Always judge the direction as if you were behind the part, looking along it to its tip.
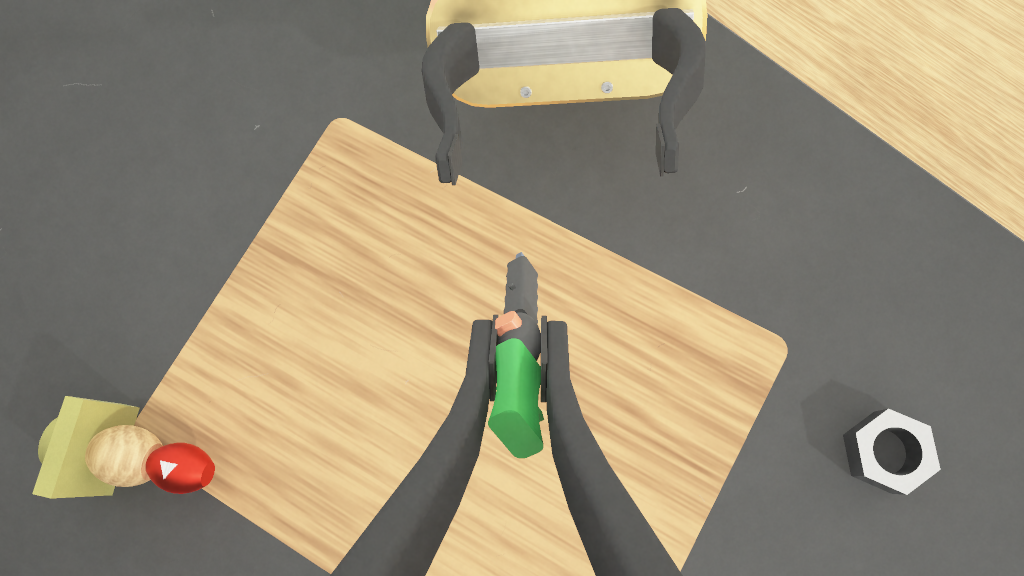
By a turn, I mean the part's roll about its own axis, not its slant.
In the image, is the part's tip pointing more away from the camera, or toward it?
Away
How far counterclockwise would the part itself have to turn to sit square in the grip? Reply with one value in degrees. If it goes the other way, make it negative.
-32
